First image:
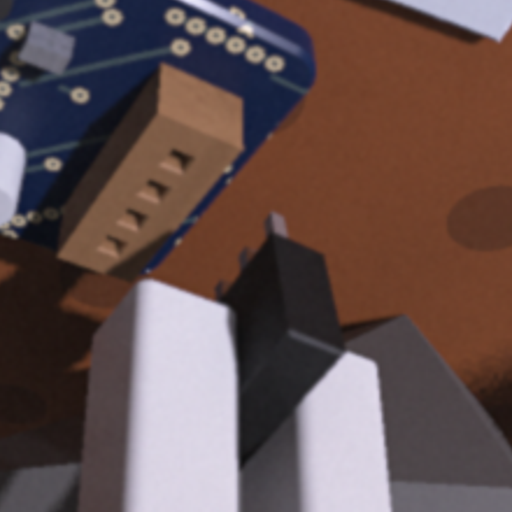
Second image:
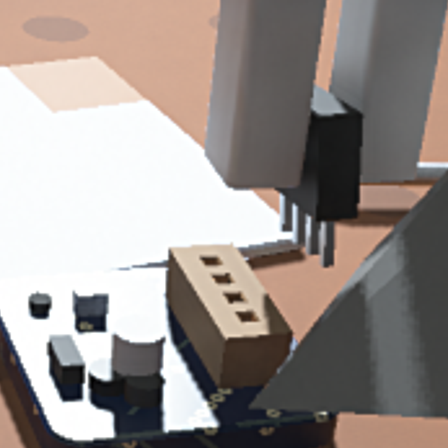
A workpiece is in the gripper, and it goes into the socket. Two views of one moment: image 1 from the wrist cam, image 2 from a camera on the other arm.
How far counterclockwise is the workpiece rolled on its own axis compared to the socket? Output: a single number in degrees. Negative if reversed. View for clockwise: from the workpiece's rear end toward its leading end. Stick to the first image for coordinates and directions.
0
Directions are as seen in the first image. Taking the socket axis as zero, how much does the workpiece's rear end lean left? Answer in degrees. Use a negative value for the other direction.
-3
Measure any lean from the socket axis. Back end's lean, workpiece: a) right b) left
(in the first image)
a
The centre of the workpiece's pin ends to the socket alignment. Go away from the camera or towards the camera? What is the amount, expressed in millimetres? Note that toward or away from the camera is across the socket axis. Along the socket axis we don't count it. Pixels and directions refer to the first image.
4.3 mm towards
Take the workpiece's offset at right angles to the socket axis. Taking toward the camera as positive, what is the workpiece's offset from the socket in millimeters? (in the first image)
-4.3 mm
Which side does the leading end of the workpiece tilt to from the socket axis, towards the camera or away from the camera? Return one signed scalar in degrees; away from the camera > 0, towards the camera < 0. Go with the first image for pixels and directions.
11
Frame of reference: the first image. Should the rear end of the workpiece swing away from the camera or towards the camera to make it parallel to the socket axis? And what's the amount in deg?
11 degrees away
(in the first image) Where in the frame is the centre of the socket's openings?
(143, 205)
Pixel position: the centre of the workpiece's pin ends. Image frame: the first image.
(235, 269)
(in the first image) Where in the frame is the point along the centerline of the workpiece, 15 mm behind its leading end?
(247, 368)
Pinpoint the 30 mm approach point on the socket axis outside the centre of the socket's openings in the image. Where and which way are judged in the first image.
(127, 450)
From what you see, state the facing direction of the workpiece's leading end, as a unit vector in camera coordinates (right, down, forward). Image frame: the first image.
[-0.08, -0.72, 0.69]
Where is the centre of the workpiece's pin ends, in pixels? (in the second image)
(305, 247)
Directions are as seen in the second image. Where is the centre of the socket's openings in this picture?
(229, 288)
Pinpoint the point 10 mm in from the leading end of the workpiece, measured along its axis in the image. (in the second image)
(307, 177)
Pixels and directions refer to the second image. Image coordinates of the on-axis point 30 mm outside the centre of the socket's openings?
(254, 84)
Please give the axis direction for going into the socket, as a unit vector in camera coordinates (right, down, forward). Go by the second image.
[-0.12, 0.81, 0.58]
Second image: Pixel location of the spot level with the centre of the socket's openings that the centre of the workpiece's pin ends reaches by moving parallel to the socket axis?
(300, 279)
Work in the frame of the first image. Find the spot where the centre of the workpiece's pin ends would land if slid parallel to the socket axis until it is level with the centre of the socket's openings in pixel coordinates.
(235, 235)
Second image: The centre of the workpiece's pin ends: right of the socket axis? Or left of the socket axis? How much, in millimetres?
9.7 mm right
